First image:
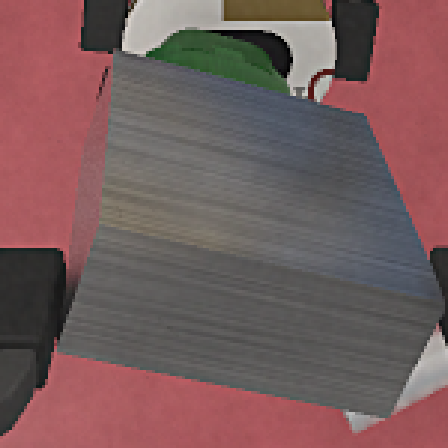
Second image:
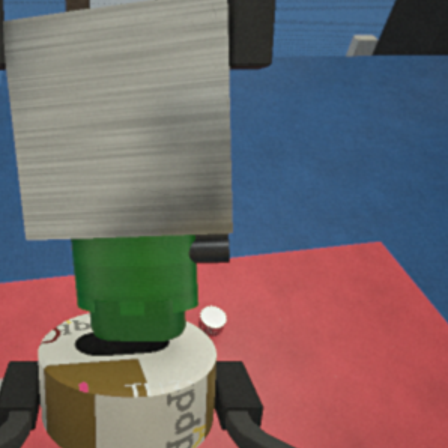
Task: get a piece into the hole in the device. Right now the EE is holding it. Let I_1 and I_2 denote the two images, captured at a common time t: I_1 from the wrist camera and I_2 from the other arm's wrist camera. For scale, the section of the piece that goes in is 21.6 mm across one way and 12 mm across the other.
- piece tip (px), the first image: (214, 63)
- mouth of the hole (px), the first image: (233, 60)
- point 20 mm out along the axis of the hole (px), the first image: (237, 111)
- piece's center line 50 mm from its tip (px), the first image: (240, 237)
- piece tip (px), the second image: (138, 329)
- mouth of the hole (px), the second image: (122, 341)
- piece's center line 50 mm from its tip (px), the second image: (122, 101)
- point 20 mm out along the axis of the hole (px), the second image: (121, 257)
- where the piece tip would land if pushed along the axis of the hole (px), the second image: (138, 342)
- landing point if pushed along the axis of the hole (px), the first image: (214, 56)
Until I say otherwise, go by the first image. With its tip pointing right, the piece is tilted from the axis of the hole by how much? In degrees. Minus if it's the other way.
-3.3
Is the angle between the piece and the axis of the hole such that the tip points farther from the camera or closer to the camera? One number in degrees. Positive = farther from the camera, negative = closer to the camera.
-2.2
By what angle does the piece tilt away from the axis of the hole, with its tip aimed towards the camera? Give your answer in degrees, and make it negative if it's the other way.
2.2
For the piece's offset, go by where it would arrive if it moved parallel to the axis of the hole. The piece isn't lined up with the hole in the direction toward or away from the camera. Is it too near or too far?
Too near
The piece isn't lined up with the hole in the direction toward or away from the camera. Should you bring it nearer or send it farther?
Farther
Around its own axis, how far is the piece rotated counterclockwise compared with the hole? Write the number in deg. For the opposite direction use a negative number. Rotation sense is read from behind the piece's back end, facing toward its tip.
-18.2
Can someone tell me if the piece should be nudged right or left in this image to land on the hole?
It should be nudged right.
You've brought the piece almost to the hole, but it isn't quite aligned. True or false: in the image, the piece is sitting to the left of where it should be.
True
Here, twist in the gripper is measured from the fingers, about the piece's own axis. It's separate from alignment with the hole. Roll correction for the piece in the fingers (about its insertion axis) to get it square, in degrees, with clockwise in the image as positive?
-18.3°
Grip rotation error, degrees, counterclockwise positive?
-18.3°
